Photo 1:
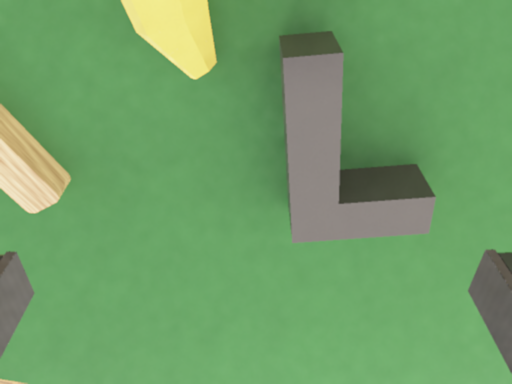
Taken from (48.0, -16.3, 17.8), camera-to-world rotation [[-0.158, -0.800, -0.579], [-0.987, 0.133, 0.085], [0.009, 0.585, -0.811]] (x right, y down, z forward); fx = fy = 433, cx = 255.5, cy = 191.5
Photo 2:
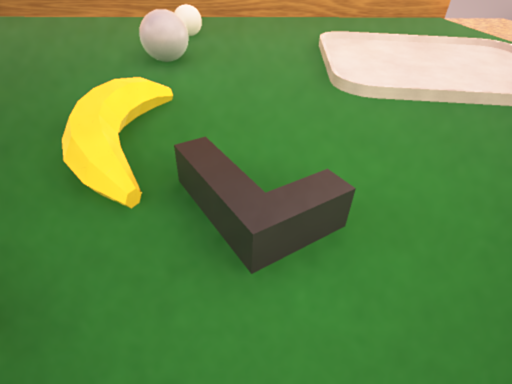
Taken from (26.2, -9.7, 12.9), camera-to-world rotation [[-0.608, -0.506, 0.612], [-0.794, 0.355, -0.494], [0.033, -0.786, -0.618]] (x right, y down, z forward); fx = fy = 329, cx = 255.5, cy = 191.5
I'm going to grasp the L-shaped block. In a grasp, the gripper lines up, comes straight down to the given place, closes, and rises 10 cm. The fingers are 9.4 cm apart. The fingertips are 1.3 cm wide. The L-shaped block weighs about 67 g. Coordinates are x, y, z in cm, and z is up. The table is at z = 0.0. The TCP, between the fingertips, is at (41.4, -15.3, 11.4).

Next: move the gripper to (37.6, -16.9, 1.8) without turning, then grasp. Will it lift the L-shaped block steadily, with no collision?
Yes.

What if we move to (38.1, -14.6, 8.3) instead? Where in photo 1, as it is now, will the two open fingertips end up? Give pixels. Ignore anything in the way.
(97, 274) and (397, 272)

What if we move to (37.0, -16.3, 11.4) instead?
(142, 382) and (493, 379)
